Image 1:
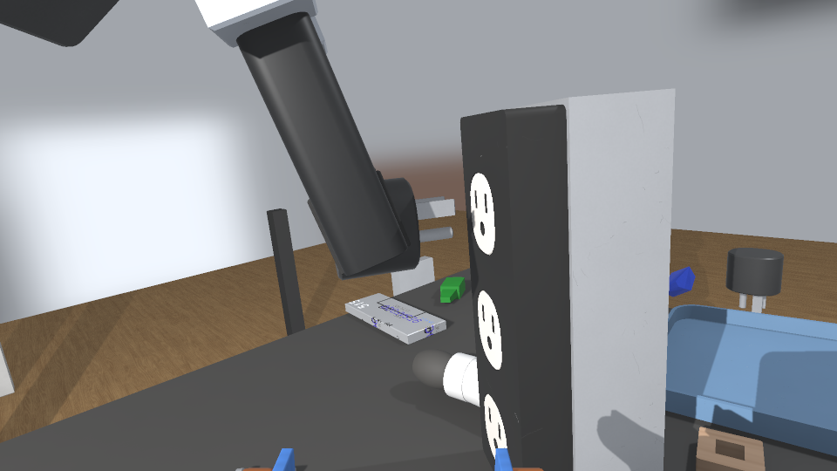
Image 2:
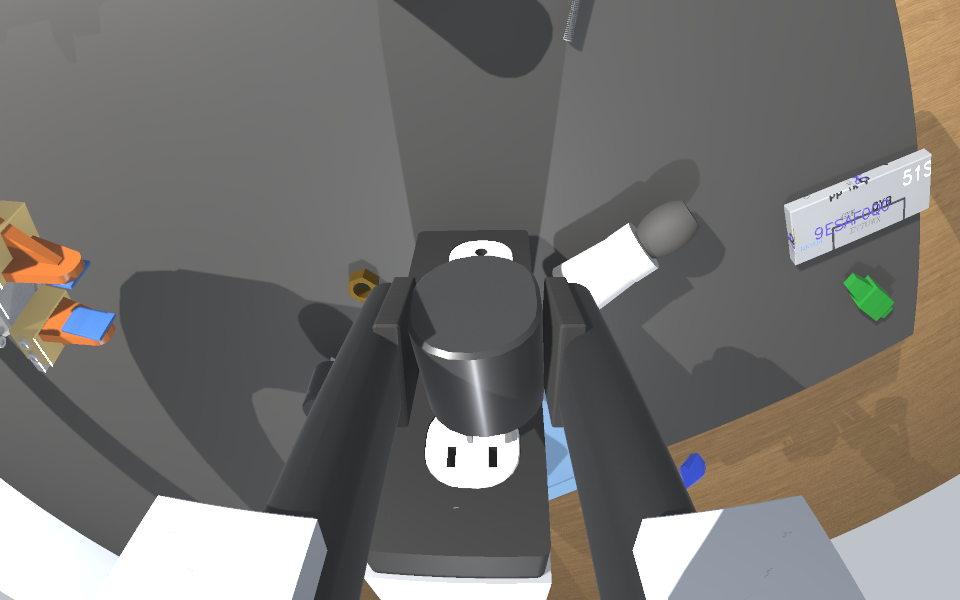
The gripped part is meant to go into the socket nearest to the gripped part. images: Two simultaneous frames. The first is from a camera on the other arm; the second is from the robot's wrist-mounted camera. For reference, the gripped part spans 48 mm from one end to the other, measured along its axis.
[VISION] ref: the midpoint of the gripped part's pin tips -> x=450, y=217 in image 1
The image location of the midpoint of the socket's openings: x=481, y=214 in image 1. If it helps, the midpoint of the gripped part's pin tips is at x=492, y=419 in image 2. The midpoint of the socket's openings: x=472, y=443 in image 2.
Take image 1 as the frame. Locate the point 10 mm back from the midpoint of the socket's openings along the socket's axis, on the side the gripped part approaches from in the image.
x=457, y=217

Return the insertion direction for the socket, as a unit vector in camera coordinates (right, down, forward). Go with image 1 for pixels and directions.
[0.98, -0.13, 0.16]

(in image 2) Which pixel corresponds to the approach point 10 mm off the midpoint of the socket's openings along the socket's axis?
x=471, y=425

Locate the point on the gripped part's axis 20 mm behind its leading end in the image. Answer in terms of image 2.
x=485, y=376

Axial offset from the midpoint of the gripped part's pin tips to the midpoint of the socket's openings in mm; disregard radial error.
11.1 mm

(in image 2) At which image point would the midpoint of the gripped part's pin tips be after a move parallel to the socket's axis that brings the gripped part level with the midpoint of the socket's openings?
x=492, y=440

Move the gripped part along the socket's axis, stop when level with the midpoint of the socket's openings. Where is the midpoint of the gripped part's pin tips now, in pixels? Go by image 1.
x=477, y=214

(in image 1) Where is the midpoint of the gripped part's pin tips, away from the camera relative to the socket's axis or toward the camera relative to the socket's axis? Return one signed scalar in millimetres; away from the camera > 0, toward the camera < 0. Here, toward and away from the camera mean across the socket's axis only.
6.4

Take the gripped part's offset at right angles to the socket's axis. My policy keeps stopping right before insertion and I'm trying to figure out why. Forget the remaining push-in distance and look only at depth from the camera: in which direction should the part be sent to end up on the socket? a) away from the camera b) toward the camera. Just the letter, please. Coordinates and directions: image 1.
b

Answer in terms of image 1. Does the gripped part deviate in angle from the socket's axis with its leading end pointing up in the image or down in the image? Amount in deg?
0 degrees

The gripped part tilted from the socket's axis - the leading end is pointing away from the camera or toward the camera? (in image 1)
away

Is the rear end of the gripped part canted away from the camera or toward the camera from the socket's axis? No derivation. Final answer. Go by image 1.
toward
